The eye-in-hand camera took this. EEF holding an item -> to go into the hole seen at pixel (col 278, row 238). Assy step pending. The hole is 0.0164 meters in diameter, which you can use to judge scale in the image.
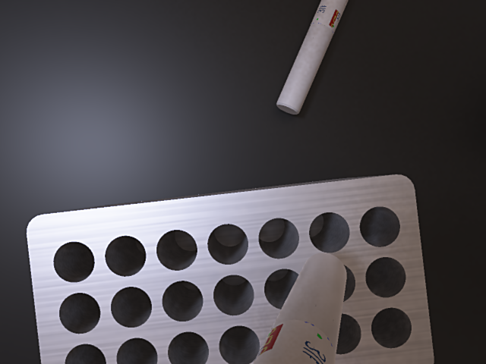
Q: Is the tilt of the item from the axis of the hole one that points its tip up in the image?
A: Yes
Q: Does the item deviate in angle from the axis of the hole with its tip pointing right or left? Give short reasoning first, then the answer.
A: Tip at [324, 272]
50 mm back along its center line: [298, 355]
If it were straight, that would be at [387, 334]
The difference has a component of 84.5 px left
At about 5.11 px/mm, that's 84.5 / 5.11 = 16.5 mm
Its tail end leans asin(16.5 / 50) = 19° that way, so its tip points right
So: Right
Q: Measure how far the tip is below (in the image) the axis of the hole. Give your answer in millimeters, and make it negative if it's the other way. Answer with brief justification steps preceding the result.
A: Tip at [324, 272], hole at [278, 238]
Gap along the axis ≈ 27.9 mm
Pushed straight in, it lands at [308, 256]
Its miss has a component of 18.2 px down in the image
Scale that way ≈ 2.49 px/mm
Offset = 18.2 / 2.49 = 7.3 mm
So: 7.3
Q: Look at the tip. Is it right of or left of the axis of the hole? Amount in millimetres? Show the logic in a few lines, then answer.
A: Tip at [324, 272], hole at [278, 238]
Gap along the axis ≈ 27.9 mm
Pushed straight in, it lands at [308, 256]
Its miss has a component of 29.2 px right
Scale that way ≈ 2.48 px/mm
Offset = 29.2 / 2.48 = 11.8 mm
So: Right, 11.8 mm
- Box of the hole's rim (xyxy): [258, 218, 299, 258]
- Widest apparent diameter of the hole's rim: 41 px
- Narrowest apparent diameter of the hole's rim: 40 px
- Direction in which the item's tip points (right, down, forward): [0.32, -0.10, 0.94]
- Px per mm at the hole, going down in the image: 2.5
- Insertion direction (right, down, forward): [-0.01, 0.00, 1.00]
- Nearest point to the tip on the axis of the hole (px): [288, 250]
